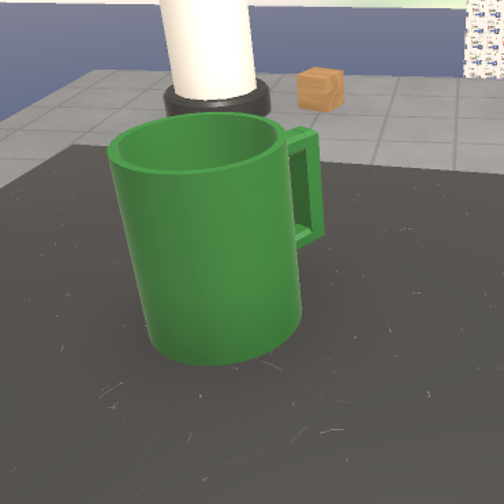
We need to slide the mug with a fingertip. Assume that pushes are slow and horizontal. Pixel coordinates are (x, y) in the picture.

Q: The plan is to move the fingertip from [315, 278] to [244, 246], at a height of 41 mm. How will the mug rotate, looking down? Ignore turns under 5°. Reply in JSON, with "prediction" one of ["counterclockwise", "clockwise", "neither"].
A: {"prediction": "neither"}
